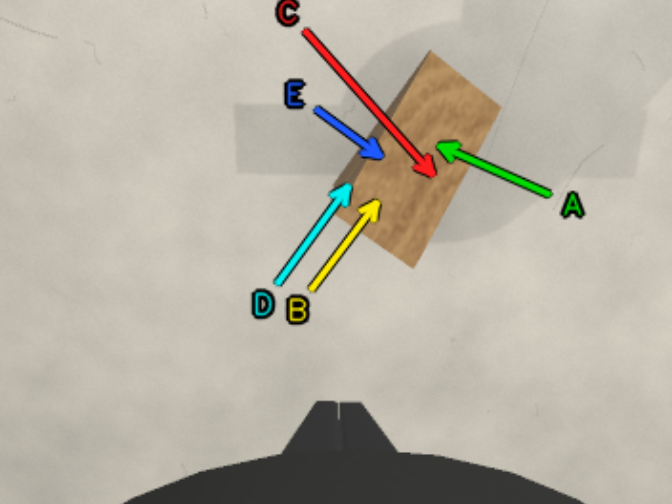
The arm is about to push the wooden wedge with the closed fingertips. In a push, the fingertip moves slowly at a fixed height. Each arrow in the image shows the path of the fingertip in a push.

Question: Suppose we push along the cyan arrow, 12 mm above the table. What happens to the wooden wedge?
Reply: It slides, and turns clockwise by about 15° (seen from above).

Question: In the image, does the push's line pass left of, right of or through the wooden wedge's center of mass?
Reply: Left of it

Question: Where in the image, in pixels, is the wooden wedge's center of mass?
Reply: (404, 173)

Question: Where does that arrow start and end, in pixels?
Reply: From (278, 282) to (347, 187)
